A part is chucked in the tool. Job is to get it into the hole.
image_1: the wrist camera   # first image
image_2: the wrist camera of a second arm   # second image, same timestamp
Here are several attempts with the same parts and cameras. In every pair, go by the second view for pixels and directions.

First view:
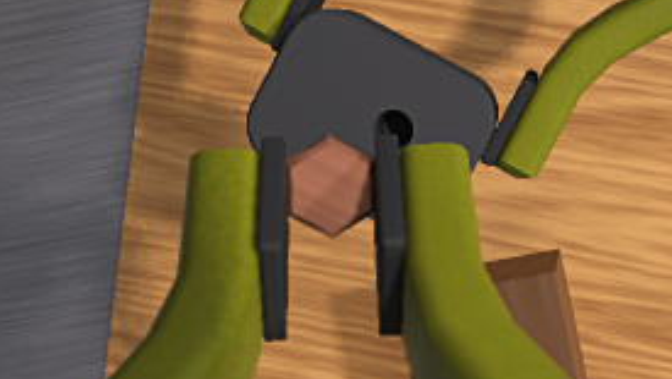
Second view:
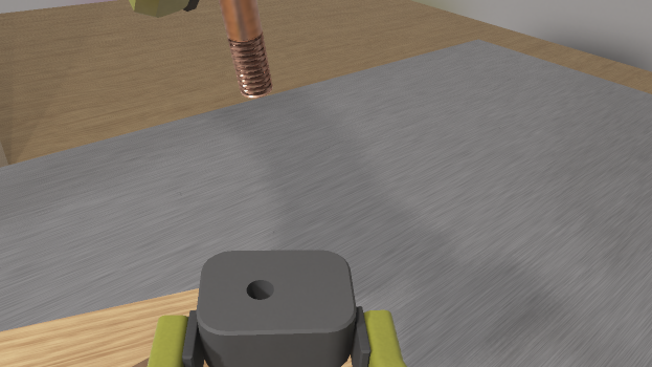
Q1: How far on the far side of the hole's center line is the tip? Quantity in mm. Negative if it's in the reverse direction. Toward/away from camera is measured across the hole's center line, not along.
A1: 1
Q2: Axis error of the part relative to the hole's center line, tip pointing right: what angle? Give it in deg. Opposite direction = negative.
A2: 9
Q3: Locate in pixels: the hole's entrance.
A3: (260, 289)
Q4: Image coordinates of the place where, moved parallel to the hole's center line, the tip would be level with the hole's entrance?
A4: (264, 286)
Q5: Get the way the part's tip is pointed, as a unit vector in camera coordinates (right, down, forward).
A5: [0.07, 0.62, 0.78]
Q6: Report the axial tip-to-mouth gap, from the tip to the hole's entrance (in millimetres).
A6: 50

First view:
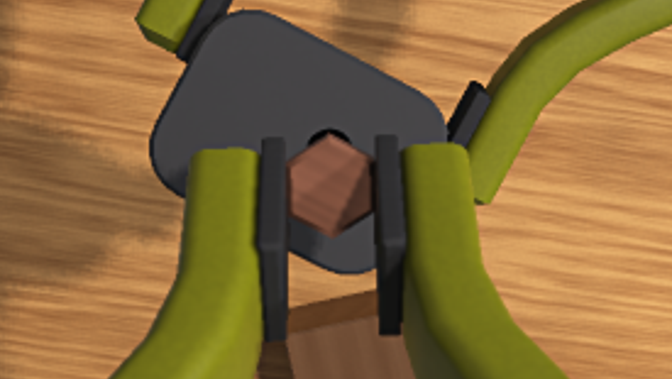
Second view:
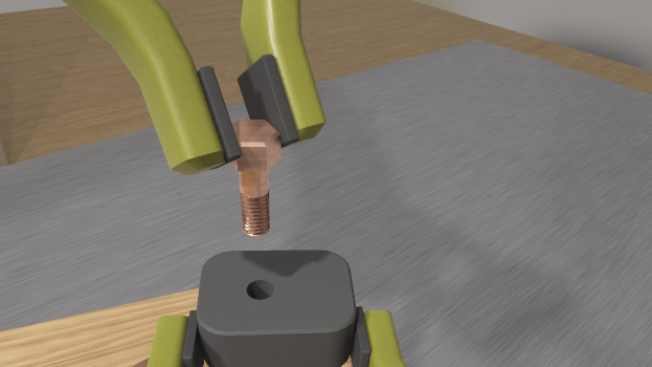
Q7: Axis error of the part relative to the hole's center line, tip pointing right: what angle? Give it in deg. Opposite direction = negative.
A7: 0
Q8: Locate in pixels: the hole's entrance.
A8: (260, 289)
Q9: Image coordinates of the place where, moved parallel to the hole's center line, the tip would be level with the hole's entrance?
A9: (259, 289)
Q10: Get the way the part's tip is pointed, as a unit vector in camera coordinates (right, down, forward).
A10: [-0.07, 0.70, 0.71]
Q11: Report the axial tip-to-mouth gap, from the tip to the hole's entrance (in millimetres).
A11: 19

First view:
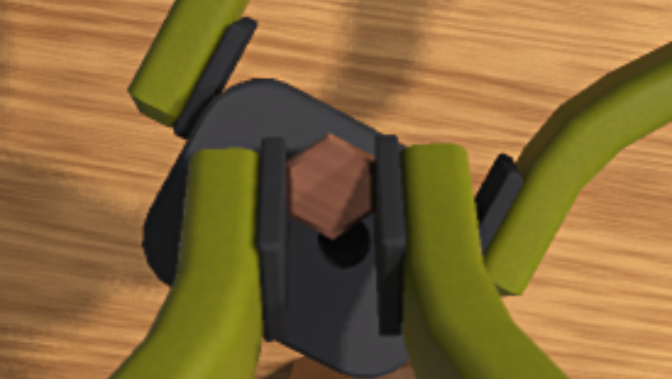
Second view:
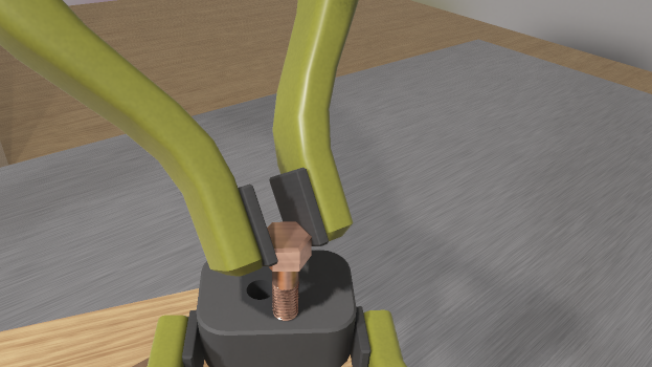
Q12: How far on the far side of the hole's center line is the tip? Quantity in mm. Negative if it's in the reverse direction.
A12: -8
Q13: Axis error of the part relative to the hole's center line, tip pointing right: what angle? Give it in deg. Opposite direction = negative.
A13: 0
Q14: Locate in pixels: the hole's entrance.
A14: (260, 289)
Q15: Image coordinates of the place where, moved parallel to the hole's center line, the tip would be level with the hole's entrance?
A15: (285, 312)
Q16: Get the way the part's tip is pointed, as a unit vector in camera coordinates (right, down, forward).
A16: [-0.07, 0.70, 0.71]
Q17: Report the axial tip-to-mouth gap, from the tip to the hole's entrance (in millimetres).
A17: 0
